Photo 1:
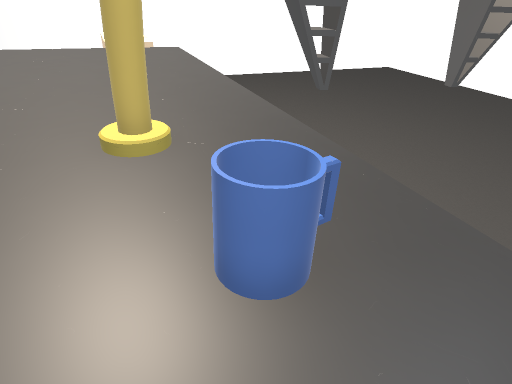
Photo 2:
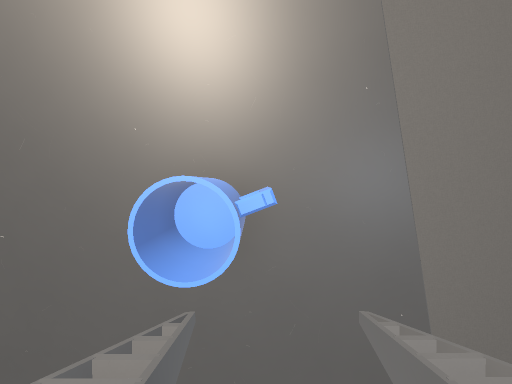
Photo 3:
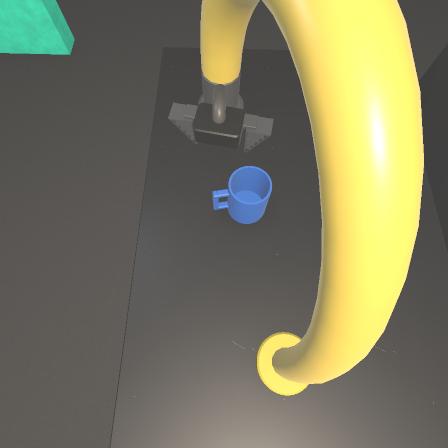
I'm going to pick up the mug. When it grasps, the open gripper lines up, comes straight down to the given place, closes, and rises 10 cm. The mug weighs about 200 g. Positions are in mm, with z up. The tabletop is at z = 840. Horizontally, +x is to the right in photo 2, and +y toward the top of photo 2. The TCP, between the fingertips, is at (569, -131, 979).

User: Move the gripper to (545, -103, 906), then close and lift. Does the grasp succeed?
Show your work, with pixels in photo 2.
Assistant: Open fingertips: (185, 226) and (285, 226)
Their height above the table: 66 mm
Way in: clear.
The fingers overlap it by 21 mm from their tips.
Width at the pads: 4 mm
Once gripped, the pads press on it about 5° from head-on.
Weight: about 200 g
Center of mass: (207, 217), 29 mm horizontally from the middle of where it's gripped
The pads can hold that.
Answer: Yes.
